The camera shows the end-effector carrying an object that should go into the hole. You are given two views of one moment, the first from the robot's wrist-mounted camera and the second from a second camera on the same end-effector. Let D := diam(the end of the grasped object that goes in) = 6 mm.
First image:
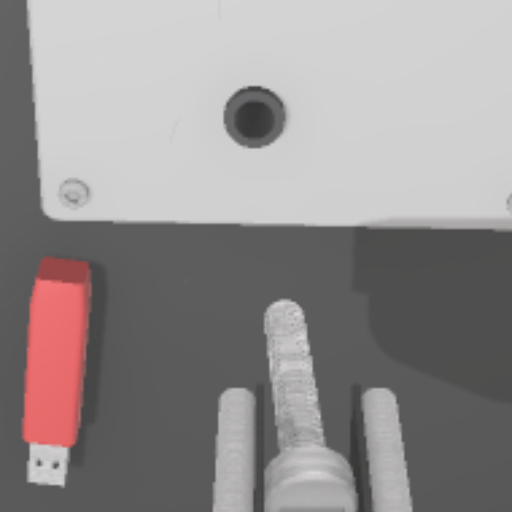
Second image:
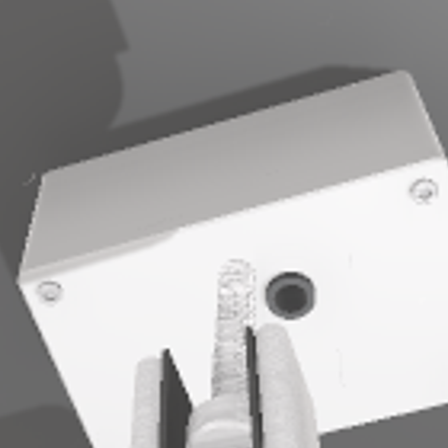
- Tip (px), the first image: (283, 316)
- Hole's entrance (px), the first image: (254, 120)
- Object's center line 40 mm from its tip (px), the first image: (307, 485)
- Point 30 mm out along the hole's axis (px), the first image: (252, 206)
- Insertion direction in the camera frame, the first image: [0.00, -0.51, 0.86]
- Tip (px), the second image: (237, 273)
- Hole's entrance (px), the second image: (291, 298)
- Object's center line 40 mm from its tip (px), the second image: (229, 430)
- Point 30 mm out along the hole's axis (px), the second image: (304, 394)
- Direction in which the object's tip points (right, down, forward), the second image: [0.06, -0.52, 0.85]
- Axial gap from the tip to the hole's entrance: 22 mm
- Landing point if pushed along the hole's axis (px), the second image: (233, 209)
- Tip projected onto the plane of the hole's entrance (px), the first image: (282, 245)
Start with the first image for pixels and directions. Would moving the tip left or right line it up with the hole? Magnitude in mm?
Left, 5 mm
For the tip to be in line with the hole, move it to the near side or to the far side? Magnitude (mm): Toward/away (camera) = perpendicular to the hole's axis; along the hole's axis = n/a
Near side, 22 mm
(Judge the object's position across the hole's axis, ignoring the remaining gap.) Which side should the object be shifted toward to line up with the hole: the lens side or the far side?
the lens side
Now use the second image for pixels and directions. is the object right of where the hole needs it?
no
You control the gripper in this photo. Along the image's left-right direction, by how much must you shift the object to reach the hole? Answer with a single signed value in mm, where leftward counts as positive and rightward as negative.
-9 mm
